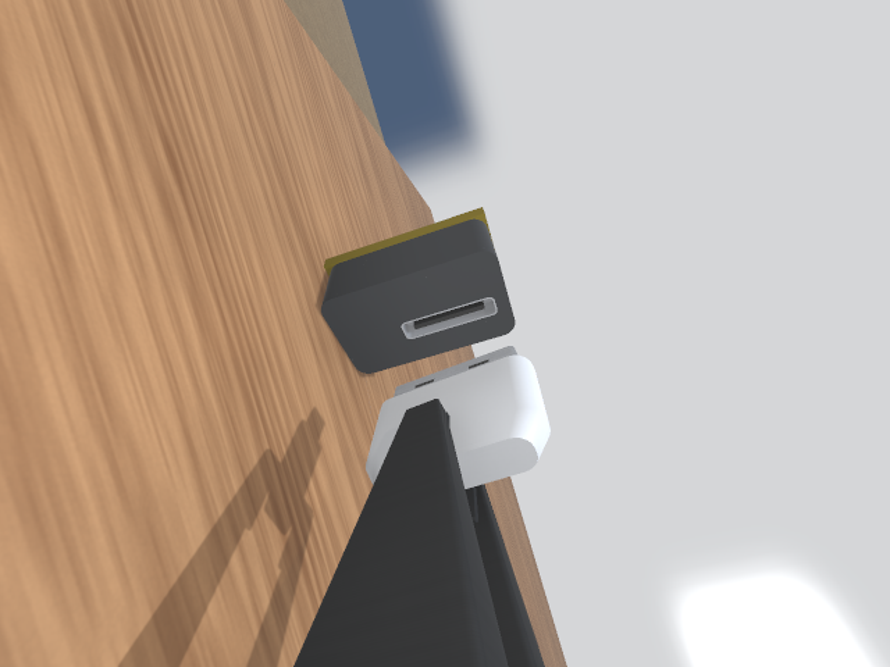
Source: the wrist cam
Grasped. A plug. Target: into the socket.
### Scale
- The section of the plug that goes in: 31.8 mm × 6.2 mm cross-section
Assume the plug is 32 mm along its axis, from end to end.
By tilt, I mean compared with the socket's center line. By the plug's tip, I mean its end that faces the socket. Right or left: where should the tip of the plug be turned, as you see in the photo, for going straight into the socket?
left
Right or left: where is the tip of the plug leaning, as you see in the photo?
right
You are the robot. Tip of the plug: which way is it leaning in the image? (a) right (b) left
a
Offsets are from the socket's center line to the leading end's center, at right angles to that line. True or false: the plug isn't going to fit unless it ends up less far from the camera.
False
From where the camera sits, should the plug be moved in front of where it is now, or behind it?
behind
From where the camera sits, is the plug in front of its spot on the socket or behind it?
in front
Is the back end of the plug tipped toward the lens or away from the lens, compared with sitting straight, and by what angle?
Toward the lens, 11°
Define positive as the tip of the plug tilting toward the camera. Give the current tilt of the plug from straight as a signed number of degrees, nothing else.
-11
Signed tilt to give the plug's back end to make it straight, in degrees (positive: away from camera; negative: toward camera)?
+11°
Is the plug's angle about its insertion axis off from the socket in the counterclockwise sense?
Yes.
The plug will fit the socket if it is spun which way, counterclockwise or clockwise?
clockwise
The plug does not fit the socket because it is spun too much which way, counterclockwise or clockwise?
counterclockwise
